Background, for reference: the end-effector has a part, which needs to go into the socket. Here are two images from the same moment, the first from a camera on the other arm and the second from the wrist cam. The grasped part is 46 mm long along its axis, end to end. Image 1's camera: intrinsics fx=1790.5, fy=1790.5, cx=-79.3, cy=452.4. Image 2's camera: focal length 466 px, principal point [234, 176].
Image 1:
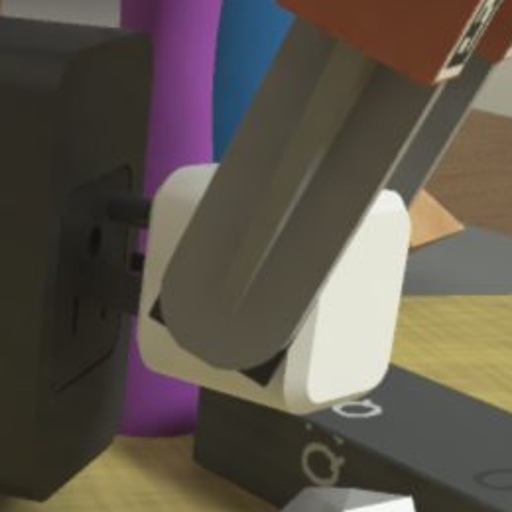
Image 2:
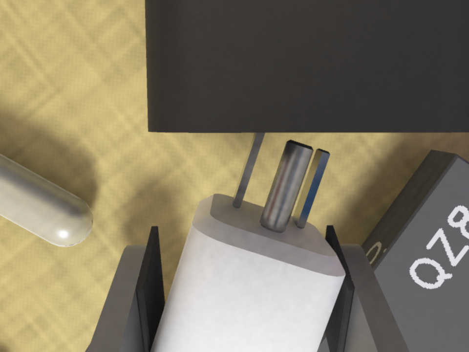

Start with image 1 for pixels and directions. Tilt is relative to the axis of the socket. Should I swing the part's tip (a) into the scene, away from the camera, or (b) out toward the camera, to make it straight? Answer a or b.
b
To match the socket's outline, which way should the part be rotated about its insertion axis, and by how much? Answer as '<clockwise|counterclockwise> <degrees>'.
counterclockwise 3.8
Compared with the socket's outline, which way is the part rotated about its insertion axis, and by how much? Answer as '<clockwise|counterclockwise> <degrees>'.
clockwise 3.8
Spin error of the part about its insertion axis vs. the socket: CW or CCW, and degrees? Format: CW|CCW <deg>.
CW 3.8
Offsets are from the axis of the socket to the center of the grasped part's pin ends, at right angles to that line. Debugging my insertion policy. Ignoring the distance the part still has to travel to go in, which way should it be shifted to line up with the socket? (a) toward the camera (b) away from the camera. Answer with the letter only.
b
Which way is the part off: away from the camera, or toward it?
toward
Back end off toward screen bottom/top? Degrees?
Toward screen bottom, 4.3°
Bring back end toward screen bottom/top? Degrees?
Toward screen top, 4.3°
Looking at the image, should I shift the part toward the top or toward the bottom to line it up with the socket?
Shift it toward the bottom of the image.
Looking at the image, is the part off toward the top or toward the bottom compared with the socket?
It's off toward the top of the image.
